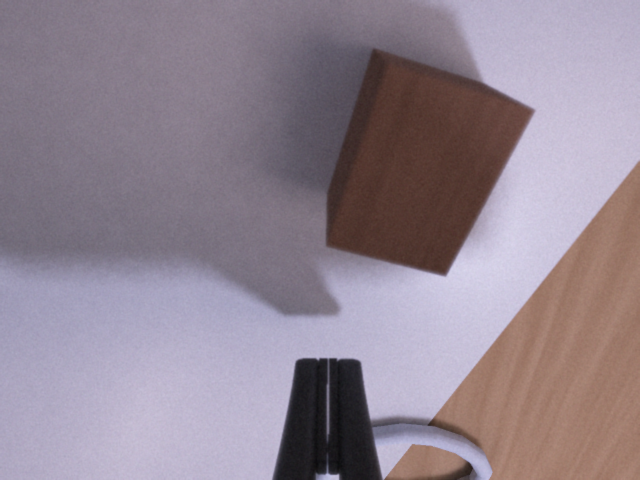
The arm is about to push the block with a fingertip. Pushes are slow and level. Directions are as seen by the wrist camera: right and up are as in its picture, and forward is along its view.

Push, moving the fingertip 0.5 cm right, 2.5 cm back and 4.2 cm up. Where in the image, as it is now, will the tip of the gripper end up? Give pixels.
(355, 201)

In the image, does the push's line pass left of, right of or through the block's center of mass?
Left of it

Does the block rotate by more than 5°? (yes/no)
yes
